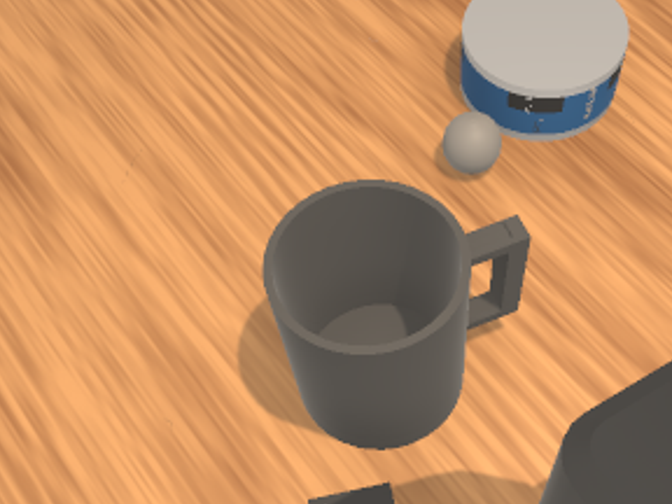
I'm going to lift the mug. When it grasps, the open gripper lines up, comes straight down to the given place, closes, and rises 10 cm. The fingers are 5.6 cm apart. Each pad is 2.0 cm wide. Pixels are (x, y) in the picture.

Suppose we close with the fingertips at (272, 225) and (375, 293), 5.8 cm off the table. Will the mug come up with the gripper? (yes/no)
yes
